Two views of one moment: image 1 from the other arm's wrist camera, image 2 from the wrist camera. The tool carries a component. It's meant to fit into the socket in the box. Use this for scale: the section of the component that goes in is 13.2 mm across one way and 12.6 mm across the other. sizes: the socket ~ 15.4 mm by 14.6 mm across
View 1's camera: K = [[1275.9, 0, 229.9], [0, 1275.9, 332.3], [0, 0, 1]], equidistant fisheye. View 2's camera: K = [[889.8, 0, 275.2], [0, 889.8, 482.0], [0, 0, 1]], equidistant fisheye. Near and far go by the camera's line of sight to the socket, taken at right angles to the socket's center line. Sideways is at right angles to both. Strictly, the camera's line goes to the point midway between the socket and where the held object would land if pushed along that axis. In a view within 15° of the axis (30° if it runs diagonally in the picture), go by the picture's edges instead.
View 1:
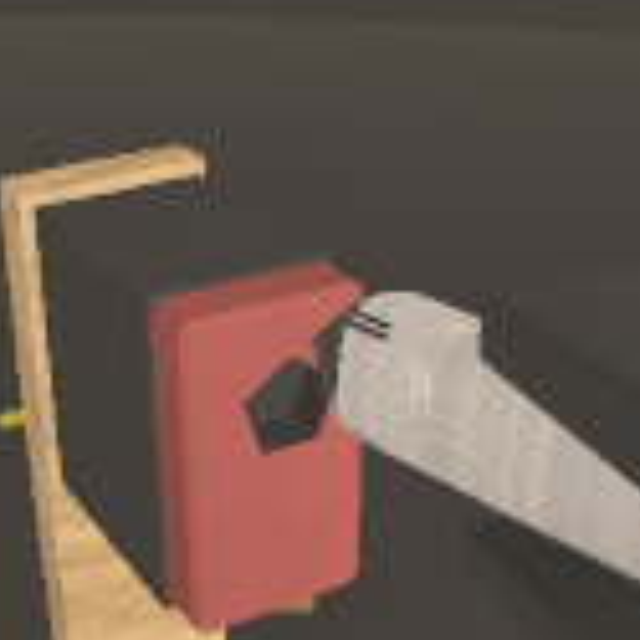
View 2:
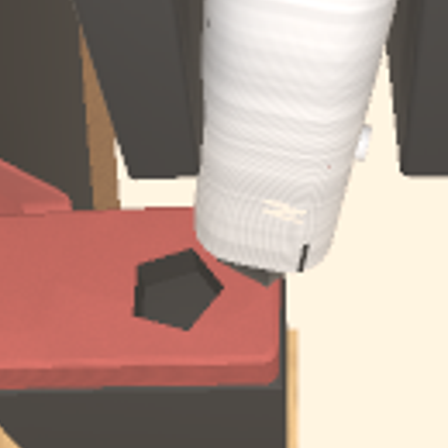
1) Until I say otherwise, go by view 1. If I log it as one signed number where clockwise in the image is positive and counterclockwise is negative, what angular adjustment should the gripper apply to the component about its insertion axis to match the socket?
-11°

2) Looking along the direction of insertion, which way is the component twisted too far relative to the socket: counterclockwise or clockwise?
clockwise

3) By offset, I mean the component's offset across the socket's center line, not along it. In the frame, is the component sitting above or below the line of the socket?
Above

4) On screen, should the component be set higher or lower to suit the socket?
lower

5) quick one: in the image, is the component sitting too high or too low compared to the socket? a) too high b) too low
a

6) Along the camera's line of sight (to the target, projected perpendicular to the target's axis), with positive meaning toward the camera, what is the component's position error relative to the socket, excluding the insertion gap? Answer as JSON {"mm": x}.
{"mm": 9.6}

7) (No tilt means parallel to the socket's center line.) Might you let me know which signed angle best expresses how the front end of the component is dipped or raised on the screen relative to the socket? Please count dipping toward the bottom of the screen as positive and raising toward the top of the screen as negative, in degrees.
+7°

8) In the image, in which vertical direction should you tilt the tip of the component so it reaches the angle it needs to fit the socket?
Up
